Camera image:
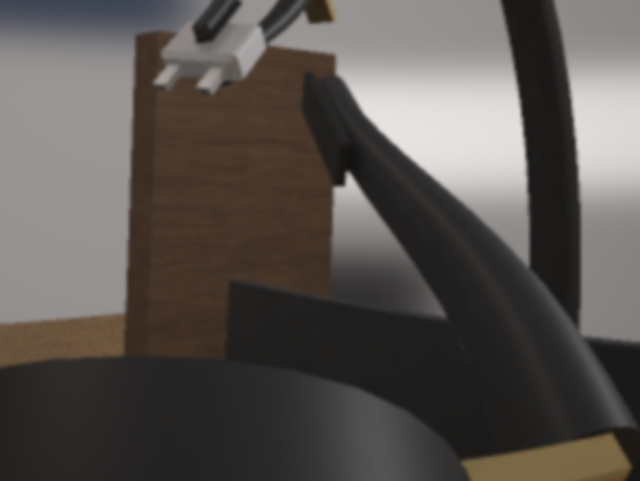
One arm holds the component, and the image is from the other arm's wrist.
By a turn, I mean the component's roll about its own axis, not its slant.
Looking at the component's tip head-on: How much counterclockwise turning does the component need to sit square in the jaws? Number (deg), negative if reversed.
+7
